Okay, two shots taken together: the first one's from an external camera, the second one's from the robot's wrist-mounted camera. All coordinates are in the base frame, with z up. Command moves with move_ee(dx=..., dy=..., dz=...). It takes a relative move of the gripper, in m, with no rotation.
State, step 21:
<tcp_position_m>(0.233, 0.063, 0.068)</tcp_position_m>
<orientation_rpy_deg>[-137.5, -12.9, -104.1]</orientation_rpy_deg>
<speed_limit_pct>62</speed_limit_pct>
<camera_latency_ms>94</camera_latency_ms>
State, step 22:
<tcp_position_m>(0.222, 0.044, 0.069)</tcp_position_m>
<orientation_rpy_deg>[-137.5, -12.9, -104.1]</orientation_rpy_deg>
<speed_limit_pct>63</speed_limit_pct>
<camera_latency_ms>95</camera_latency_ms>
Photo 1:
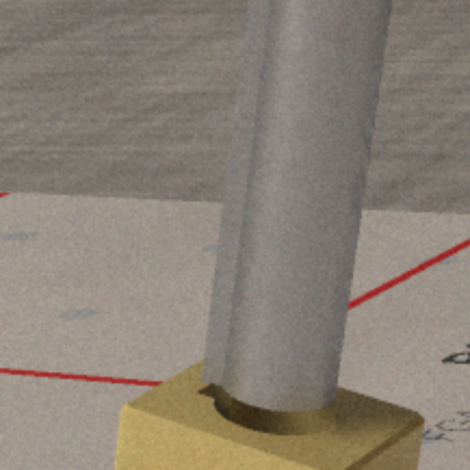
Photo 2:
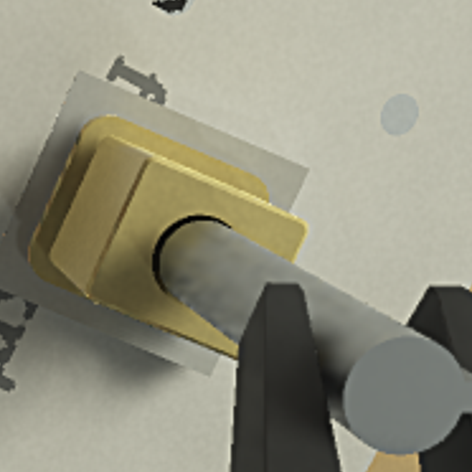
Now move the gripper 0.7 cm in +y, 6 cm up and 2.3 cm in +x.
move_ee(dx=0.023, dy=0.007, dz=0.060)
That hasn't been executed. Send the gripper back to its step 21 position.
move_ee(dx=0.011, dy=0.019, dz=-0.001)
